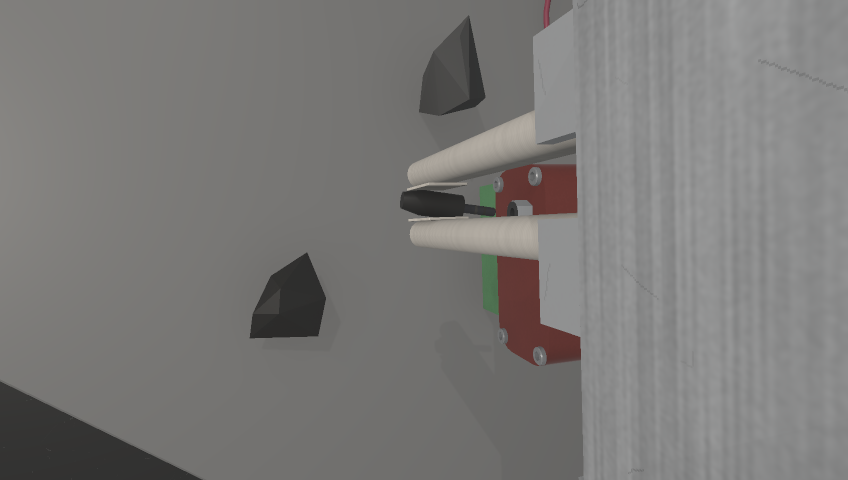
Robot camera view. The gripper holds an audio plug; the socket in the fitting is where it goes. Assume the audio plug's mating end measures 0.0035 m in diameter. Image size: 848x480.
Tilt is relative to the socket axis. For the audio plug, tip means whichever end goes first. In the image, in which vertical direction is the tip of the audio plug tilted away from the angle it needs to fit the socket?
Down

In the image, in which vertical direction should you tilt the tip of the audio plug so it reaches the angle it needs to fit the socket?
Up

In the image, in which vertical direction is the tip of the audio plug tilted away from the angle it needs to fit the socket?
Down
